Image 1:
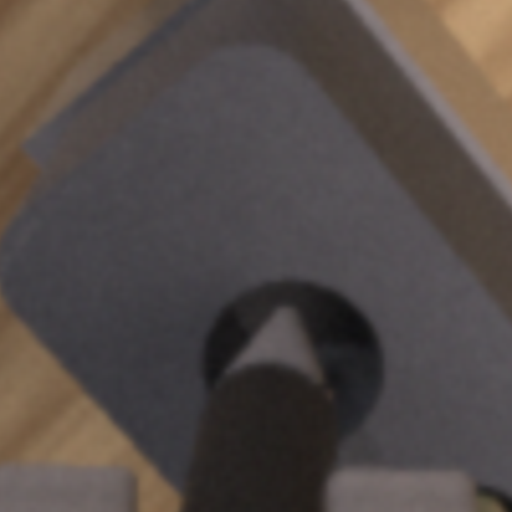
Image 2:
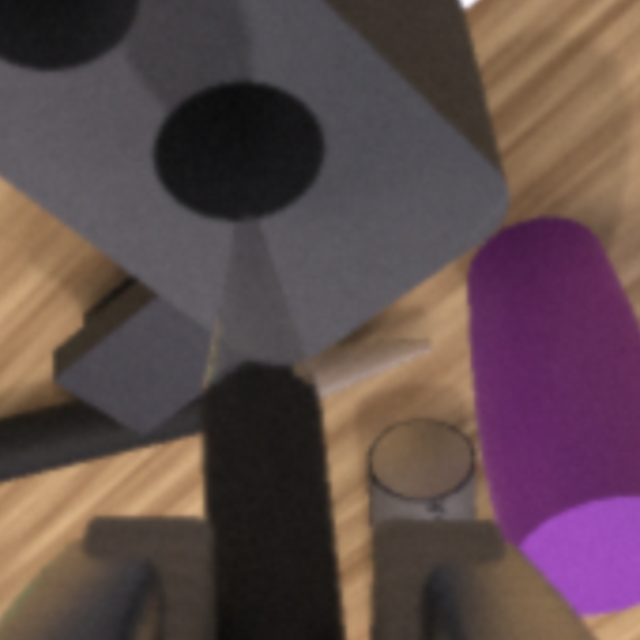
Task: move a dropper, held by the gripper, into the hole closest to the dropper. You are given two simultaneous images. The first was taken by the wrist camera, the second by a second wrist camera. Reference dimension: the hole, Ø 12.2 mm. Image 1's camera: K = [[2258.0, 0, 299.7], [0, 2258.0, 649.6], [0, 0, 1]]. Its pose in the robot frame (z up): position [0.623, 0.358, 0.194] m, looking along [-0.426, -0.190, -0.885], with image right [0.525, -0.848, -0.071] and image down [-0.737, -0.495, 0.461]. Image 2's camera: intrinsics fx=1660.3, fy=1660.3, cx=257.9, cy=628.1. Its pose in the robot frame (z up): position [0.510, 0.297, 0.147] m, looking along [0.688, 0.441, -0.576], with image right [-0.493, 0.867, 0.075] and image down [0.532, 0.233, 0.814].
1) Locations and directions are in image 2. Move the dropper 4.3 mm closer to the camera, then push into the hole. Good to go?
Yes. It's already straight, so go ahead.
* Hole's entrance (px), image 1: [293, 367]
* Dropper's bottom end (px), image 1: [287, 317]
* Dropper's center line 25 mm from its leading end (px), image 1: [262, 474]
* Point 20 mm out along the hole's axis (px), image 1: [267, 487]
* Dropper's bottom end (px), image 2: [247, 222]
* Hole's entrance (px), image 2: [239, 154]
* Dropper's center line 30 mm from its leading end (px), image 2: [271, 547]
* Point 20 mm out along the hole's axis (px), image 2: [260, 359]
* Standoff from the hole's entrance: 2.2 mm
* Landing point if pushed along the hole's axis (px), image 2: [244, 201]
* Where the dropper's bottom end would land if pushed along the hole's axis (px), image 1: [289, 306]
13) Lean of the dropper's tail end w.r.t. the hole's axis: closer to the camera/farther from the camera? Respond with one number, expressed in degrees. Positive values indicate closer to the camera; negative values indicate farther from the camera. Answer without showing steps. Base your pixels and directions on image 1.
-1
